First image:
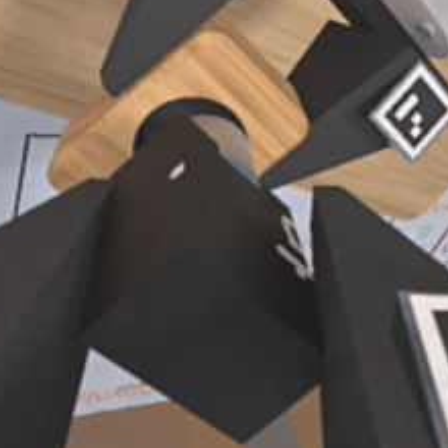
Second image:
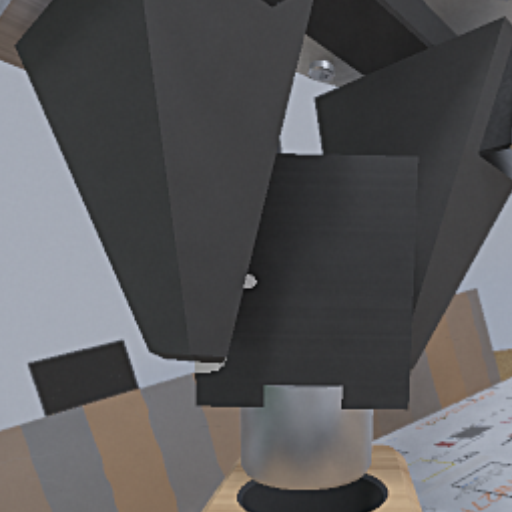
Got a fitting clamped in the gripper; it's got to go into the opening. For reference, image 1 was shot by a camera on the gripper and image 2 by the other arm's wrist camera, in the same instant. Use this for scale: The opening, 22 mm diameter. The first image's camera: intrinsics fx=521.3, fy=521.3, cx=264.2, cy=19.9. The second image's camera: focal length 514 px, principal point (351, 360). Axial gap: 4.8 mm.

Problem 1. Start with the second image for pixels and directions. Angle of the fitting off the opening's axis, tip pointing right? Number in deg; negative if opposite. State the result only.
-0.9
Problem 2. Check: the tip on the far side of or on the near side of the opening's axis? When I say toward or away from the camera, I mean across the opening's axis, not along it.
Near side
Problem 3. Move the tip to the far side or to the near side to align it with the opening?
Far side
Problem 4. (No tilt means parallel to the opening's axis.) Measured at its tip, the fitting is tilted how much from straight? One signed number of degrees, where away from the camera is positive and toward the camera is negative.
+2.0°
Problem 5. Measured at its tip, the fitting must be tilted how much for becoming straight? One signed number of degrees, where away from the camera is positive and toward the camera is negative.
-2.0°
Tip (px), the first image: (201, 158)
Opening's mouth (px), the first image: (191, 147)
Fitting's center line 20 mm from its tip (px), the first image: (206, 226)
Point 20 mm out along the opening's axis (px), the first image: (192, 214)
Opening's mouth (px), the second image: (313, 491)
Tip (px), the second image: (307, 464)
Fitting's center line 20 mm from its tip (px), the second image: (307, 332)
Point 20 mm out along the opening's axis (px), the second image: (312, 362)
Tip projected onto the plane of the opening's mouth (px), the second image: (307, 495)
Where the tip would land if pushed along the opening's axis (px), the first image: (200, 144)
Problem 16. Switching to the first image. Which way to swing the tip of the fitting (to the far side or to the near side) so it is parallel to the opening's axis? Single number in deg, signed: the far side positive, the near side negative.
-2.0
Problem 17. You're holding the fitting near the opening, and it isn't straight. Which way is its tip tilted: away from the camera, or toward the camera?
away
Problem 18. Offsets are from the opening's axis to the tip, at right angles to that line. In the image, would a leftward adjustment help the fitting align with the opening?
Yes
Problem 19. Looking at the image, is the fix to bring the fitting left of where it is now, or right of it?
The fix is to bring it left.
